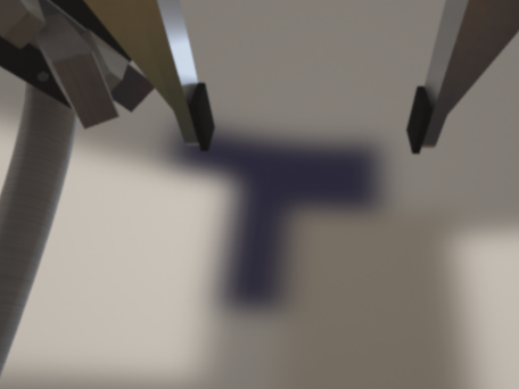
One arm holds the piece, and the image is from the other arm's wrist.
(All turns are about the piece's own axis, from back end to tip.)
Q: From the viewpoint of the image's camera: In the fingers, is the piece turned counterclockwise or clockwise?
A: Clockwise
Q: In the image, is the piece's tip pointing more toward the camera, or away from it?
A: Toward
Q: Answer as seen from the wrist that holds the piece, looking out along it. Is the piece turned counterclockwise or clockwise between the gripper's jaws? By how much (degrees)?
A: Counterclockwise, 31°
